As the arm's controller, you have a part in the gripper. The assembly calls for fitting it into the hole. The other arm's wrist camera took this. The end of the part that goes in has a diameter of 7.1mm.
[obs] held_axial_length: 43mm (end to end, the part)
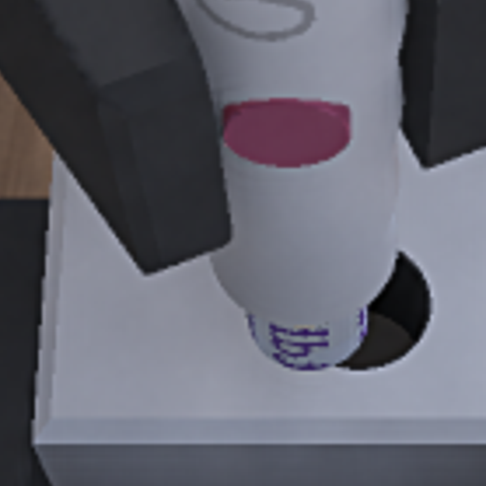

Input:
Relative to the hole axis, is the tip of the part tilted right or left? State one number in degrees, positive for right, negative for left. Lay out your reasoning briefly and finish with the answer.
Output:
Tip at x=308, y=317
30 mm back along its center line: x=287, y=29
If it were straight, that would be at x=295, y=28
The difference has a component of 7.4 px left
At about 23.24 px/mm, that's 7.4 / 23.24 = 0.3 mm
Its rear end leans asin(0.3 / 30) = 1° that way, so its tip points right
Answer: 1
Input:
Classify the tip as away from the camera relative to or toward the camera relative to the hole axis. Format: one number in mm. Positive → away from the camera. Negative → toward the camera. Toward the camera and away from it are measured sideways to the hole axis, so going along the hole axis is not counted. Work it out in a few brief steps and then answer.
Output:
Tip at x=308, y=317, hole at x=359, y=303
Gap along the axis ≈ 0.4 mm
Pushed straight in, it lands at x=308, y=320
Its miss has a component of 16.0 px toward the camera
Scale that way ≈ 15.34 px/mm
Offset = 16.0 / 15.34 = 1.0 mm
Answer: -1.0
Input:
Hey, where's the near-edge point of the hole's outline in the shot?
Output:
x=360, y=366
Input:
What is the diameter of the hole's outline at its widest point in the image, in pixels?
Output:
137 px
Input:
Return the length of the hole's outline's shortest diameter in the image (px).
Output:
123 px
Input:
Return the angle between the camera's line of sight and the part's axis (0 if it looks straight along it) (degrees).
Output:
24°
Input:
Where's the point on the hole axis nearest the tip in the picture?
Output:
x=359, y=300
